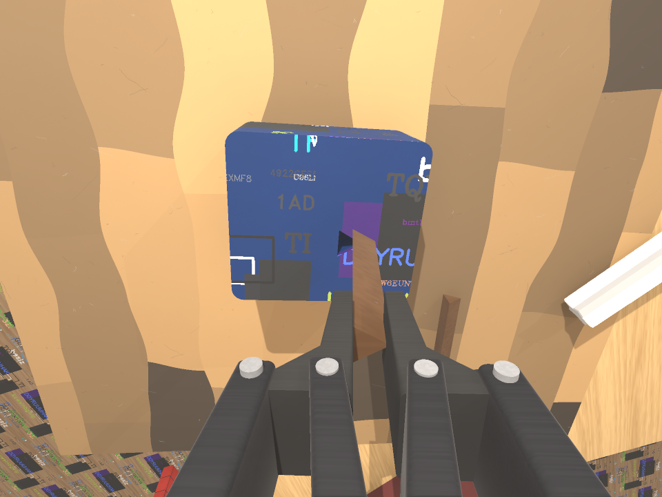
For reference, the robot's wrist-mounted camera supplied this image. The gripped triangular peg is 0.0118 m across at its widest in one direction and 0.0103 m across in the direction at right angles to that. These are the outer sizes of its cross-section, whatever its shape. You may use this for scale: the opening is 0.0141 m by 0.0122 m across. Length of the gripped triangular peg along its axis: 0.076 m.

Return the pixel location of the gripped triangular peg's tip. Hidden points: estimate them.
(360, 241)
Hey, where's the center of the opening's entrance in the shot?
(346, 243)
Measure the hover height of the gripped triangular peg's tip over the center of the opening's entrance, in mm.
13.5 mm
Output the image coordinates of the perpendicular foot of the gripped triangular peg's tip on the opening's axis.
(349, 255)
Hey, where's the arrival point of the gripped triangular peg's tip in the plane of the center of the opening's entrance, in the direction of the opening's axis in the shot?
(356, 230)
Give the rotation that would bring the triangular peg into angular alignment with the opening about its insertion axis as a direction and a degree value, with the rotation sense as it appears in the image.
clockwise 5 deg
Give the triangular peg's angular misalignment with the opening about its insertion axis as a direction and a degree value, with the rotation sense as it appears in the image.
anticlockwise 5 deg
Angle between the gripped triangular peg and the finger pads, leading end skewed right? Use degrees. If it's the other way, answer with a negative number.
0
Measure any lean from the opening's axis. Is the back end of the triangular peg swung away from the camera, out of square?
No
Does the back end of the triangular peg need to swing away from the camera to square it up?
Yes
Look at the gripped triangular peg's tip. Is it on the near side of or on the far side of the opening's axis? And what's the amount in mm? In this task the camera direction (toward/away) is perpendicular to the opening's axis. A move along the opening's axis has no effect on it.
Near side, 5.0 mm
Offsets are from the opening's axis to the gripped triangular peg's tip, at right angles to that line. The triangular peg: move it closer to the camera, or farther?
Farther
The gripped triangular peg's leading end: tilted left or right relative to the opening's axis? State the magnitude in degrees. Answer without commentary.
Right, 7 deg
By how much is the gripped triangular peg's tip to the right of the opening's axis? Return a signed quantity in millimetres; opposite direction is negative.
6.7
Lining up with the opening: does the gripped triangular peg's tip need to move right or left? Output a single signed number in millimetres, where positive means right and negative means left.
-6.7
